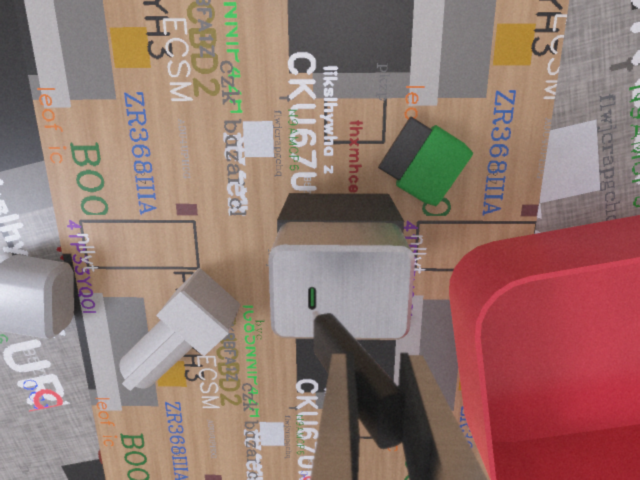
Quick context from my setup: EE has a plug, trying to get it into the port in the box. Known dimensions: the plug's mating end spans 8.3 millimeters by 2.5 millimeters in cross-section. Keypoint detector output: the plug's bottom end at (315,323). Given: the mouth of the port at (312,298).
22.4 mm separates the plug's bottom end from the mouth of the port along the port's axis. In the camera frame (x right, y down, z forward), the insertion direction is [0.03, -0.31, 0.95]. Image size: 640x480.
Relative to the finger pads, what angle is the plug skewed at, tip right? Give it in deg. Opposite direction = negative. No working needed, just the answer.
-21
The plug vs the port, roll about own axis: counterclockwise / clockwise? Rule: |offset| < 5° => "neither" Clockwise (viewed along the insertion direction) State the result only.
neither
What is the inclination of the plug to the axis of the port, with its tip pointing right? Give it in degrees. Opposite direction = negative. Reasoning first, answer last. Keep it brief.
Tip at (315,323)
30 mm back along its center line: (357,377)
If it were straight, that would be at (310,386)
The difference has a component of 46.1 px right
At about 4.32 px/mm, that's 46.1 / 4.32 = 10.7 mm
Its rear end leans asin(10.7 / 30) = 21° that way, so its tip points left
Final answer: -21
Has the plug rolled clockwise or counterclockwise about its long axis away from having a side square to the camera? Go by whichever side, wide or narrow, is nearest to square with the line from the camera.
Clockwise
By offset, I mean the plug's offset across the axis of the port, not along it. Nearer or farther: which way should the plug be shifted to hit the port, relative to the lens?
Farther
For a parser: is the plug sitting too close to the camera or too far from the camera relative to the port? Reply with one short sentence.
It is too close to the camera.
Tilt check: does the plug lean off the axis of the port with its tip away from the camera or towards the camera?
Away
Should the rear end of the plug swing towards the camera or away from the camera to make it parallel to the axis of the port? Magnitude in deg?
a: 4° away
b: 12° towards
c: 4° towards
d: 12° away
a
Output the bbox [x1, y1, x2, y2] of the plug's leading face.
[311, 310, 319, 336]
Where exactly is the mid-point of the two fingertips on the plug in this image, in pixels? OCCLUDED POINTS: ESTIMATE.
(375,383)
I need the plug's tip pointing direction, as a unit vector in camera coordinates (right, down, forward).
[-0.33, -0.25, 0.91]
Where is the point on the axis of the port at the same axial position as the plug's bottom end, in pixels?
(308,331)
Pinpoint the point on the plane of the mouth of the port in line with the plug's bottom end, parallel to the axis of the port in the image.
(318,291)
